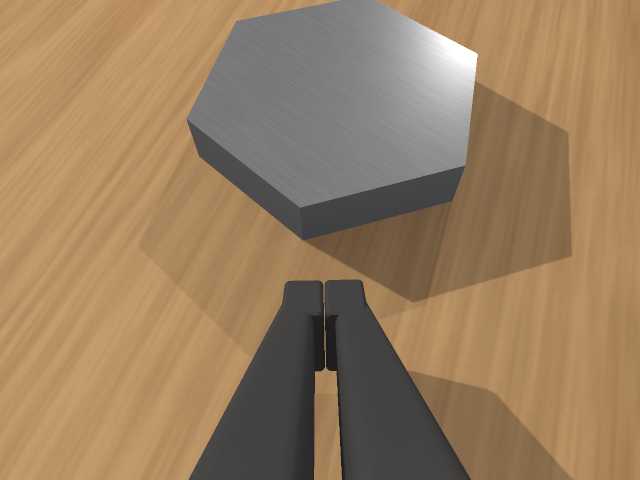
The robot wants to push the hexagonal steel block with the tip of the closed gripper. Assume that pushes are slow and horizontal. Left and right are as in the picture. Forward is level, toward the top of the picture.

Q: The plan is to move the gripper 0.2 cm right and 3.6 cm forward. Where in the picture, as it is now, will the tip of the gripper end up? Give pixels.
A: (331, 175)

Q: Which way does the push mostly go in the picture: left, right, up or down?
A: up

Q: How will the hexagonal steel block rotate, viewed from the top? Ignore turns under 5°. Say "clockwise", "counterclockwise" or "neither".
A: neither
